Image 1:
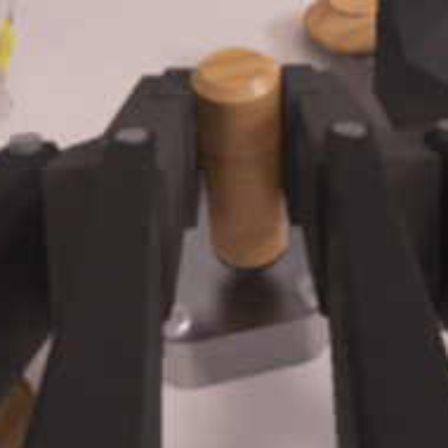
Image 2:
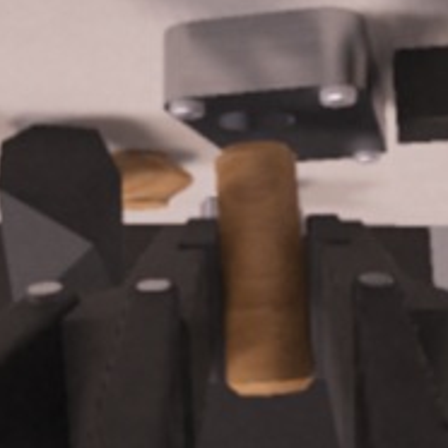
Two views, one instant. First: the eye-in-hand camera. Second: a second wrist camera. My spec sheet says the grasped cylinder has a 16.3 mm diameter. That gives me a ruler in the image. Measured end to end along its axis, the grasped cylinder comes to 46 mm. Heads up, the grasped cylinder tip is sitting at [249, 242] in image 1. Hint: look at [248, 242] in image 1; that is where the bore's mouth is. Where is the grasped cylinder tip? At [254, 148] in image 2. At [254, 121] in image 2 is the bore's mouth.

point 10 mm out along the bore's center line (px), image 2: [255, 167]
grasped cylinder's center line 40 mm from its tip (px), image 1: [236, 93]
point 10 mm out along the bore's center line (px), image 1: [247, 210]
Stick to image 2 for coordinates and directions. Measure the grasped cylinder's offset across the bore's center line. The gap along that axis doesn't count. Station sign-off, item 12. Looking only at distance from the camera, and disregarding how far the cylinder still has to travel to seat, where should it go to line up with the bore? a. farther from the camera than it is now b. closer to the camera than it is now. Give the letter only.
a
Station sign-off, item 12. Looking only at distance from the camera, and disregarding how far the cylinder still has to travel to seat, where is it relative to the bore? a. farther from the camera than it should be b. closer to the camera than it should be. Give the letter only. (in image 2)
b
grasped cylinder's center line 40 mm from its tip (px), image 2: [269, 355]
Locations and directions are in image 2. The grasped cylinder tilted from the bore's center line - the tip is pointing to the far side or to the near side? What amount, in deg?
far side, 1°
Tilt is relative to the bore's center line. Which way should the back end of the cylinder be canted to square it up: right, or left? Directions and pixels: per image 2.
It should be canted left.
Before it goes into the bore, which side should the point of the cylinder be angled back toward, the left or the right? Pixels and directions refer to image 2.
It should be angled back toward the right.
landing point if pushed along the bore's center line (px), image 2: [253, 112]
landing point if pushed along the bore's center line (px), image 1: [249, 266]
